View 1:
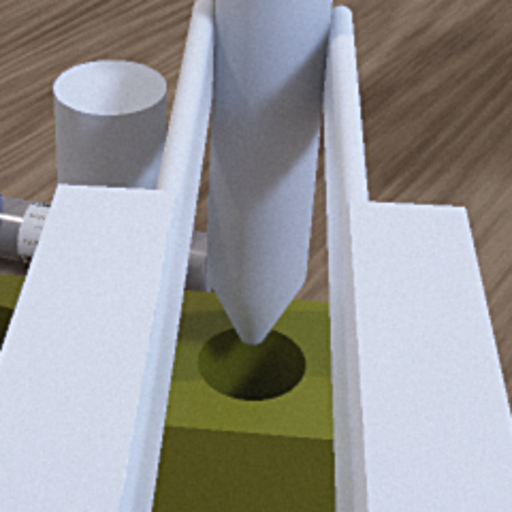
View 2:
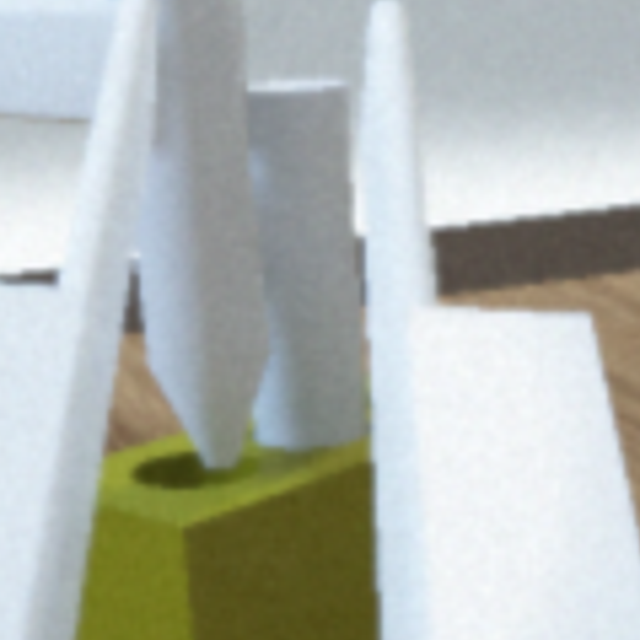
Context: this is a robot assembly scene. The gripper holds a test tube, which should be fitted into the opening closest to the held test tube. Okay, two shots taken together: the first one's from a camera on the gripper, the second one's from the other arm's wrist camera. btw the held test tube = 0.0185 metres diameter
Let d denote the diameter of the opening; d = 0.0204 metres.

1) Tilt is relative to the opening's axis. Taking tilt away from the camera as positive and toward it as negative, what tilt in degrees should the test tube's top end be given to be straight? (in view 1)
+3°
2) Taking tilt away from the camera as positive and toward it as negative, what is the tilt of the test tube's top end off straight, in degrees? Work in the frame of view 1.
-3°
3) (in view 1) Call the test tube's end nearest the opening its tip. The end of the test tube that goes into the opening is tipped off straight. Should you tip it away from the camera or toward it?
toward
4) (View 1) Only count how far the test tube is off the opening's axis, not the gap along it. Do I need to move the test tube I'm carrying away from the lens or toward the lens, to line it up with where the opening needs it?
I need to move it toward the lens.
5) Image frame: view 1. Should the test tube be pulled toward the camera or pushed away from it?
pulled
